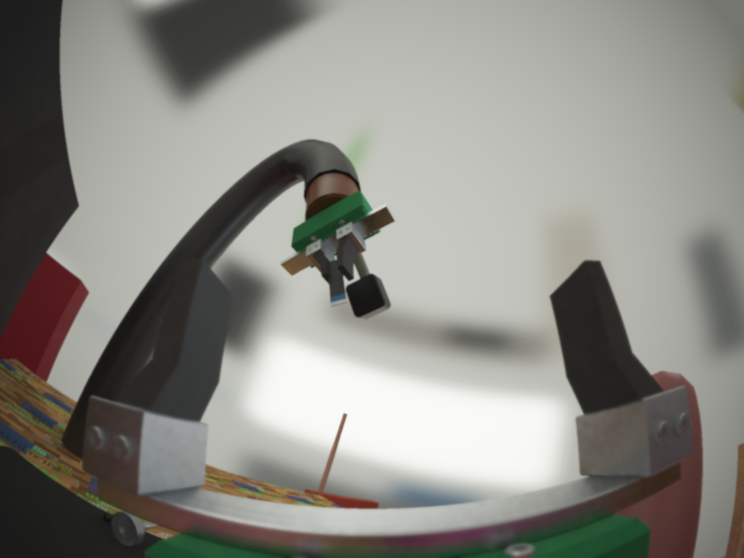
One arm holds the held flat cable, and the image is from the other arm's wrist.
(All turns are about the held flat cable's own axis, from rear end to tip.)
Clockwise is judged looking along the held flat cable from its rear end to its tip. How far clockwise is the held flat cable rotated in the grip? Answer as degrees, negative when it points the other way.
-16.1
